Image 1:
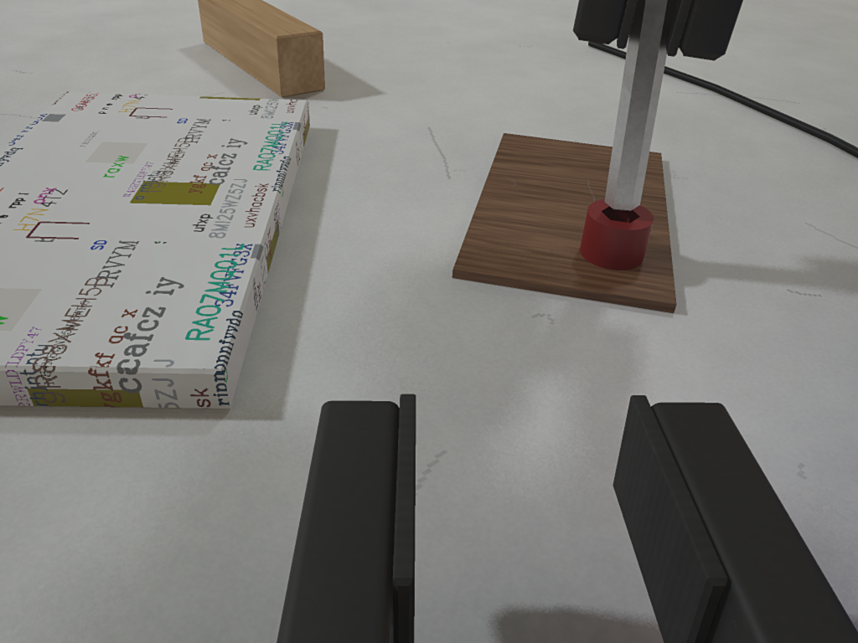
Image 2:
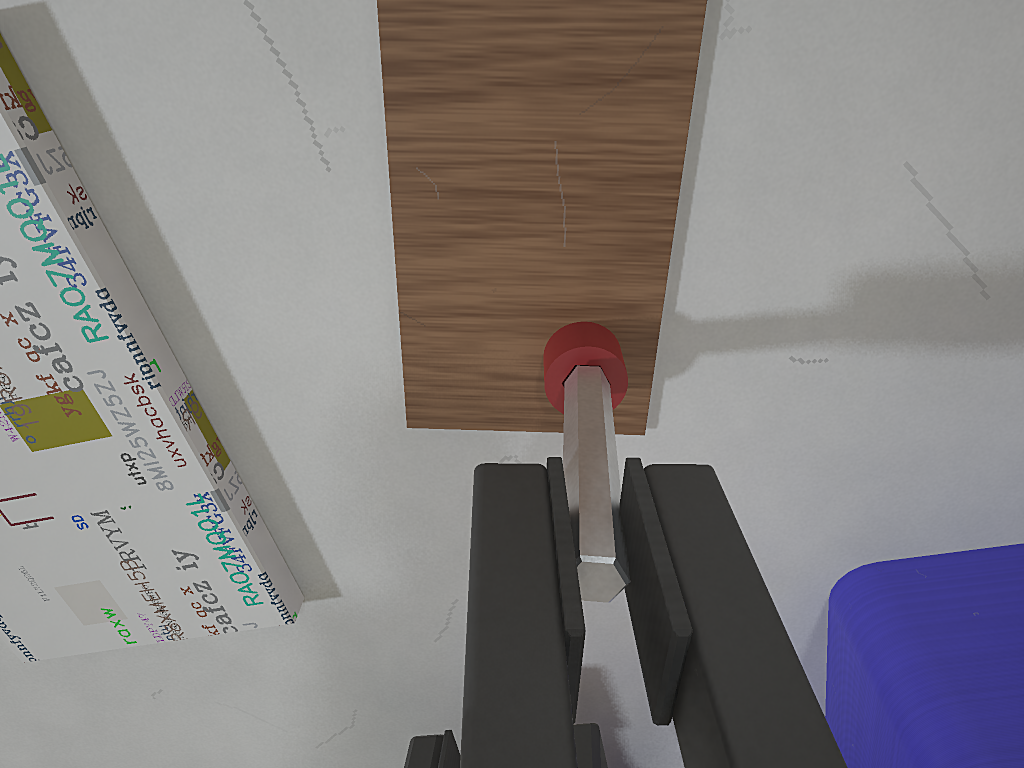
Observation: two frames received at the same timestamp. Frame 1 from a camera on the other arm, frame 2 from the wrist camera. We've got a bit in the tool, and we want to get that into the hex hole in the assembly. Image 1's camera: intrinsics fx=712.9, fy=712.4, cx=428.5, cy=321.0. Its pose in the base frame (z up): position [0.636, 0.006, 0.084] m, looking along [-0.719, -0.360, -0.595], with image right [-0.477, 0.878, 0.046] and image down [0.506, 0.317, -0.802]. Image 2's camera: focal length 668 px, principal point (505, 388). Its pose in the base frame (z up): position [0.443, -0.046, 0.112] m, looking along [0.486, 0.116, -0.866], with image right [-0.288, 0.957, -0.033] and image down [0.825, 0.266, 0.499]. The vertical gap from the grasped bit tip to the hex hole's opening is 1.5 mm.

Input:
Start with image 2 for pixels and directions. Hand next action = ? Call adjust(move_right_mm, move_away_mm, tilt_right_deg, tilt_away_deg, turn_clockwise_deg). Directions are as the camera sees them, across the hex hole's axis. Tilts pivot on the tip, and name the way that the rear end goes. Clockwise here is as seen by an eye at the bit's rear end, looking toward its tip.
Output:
adjust(-0.2, 1.2, 3, 2, 0)
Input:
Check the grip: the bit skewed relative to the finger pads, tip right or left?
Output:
Right
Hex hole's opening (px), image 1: (620, 213)
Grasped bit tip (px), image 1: (621, 205)
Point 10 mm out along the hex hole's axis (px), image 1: (630, 171)
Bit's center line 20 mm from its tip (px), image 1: (636, 114)
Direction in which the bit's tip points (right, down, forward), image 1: [0.00, 0.82, 0.57]
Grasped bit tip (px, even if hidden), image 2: (587, 382)
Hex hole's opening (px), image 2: (586, 384)
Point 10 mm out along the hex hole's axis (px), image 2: (590, 415)
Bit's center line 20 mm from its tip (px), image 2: (589, 448)
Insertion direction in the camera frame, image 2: [0.03, -0.50, 0.87]
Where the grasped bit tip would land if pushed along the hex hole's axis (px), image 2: (586, 378)
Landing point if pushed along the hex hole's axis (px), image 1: (620, 211)
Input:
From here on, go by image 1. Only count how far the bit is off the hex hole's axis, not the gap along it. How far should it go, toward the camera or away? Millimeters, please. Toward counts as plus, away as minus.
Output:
+1.2 mm
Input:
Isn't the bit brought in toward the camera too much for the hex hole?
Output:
No
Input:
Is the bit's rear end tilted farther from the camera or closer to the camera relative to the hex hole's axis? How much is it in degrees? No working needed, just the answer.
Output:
1° farther
